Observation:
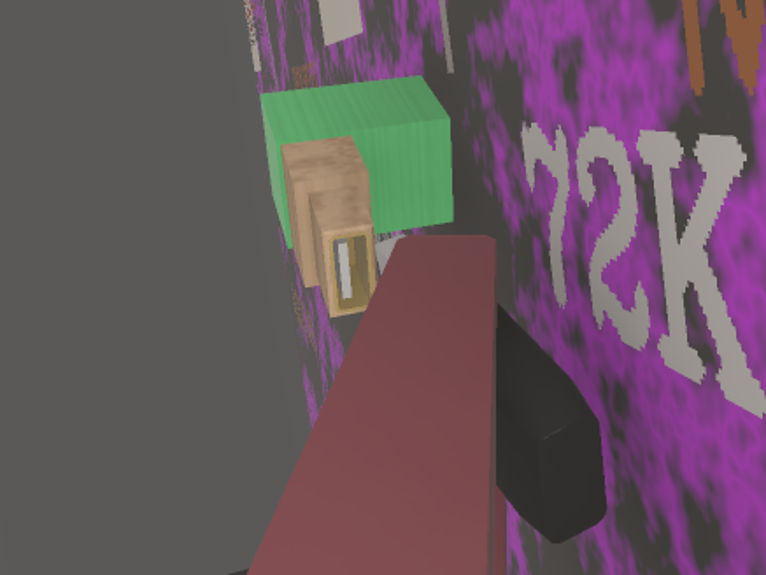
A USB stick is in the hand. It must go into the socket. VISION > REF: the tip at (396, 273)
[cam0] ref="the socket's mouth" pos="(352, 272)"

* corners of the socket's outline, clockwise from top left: (332, 239), (365, 234), (371, 304), (339, 310)
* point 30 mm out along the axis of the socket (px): (398, 395)
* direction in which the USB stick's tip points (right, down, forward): [-0.51, -0.39, 0.77]
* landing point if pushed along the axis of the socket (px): (383, 245)
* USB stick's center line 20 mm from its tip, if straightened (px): (431, 354)
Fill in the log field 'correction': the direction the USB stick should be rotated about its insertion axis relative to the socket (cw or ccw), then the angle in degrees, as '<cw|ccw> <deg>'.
cw 6
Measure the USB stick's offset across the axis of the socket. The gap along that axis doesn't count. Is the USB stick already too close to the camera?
Yes
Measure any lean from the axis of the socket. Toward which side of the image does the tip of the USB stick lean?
Left
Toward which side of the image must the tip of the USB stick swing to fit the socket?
Right
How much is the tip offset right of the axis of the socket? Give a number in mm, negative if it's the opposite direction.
5.7
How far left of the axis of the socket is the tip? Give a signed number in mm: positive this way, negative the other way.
-5.7
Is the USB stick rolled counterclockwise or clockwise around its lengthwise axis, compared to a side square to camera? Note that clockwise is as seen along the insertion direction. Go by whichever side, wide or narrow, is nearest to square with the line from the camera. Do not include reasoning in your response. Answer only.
clockwise
